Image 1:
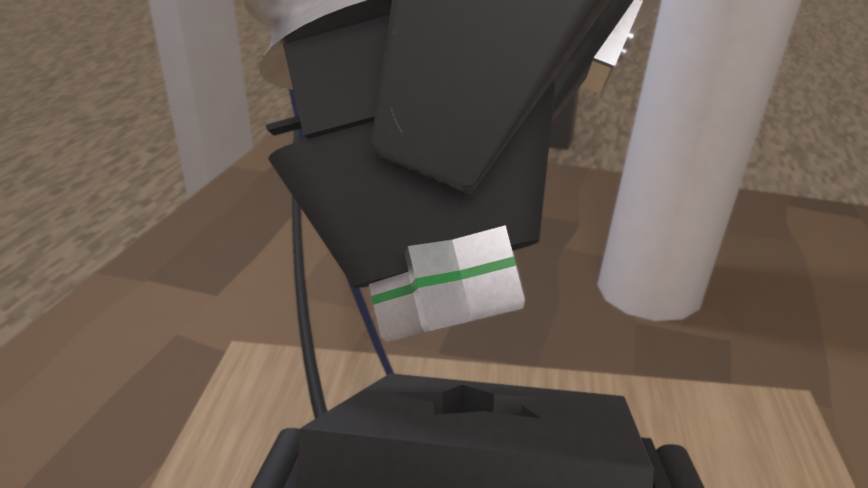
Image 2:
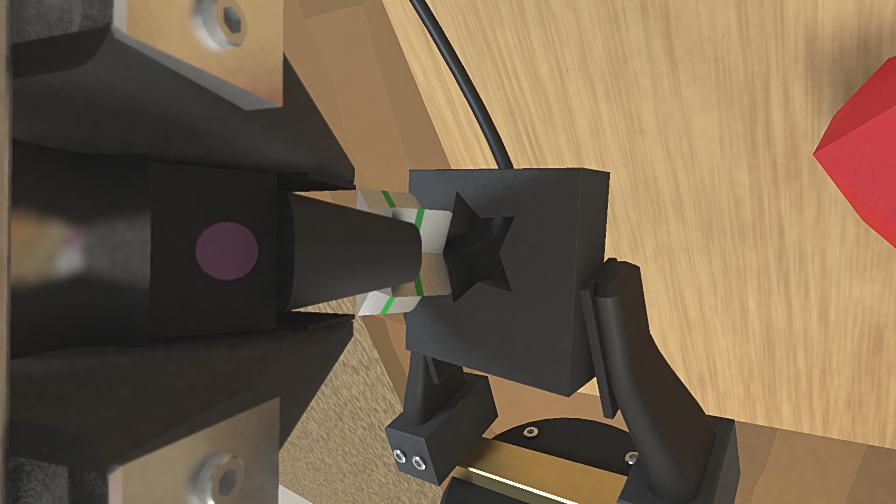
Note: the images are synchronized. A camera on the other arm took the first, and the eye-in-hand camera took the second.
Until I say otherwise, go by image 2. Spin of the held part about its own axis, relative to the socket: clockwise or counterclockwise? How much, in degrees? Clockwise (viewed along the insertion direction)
Counterclockwise, 6°

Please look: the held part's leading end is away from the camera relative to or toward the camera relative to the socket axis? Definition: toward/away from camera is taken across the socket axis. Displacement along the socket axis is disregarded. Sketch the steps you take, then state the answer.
Image 2: tip at [423, 252], socket at [470, 249]
Image 1: tip at [460, 323], socket at [475, 400]
Let g be the gap along the axis, d the offset away from image 2's camera, and s the offset downward in image 2
s ≈ -0.5 mm
In image 2 it looks 9.9 mm out along the axis: 0.58 g + 0.82 d = 9.9
In image 1 it looks 12.4 mm out along the axis: 0.98 g - 0.01 d - 0.2 s = 12.4
Solving: g = 12.6 mm, d = 3.2 mm
So: Away

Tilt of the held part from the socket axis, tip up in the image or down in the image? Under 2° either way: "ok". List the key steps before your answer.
Tip at [423, 252]
50 mm back along its center line: [147, 250]
If it were straight, that would be at [176, 281]
The difference has a component of 37.9 px up in the image
At about 7.0 px/mm, that's 37.9 / 7.0 = 5.4 mm
Its tail end leans asin(5.4 / 50) = 6° that way, so its tip points down in the image
So: Down

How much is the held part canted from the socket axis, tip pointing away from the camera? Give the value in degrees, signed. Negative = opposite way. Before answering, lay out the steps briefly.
If it were straight, the held part would be seen about 41° from end-on
It's seen about 58° from end-on
Its tail end leans 58 - 41 = 17° away from the camera, so its tip points toward the camera
So: -17
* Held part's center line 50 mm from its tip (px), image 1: [392, 47]
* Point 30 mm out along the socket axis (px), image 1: [486, 221]
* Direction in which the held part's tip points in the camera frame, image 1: [0.24, 0.96, -0.12]
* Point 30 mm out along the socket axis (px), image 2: [375, 261]
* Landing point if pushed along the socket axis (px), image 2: [458, 248]
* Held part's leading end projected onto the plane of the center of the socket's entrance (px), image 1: [456, 398]

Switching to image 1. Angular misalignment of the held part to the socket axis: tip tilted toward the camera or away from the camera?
Toward

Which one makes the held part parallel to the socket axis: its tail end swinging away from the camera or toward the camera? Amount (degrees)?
Toward, 6°
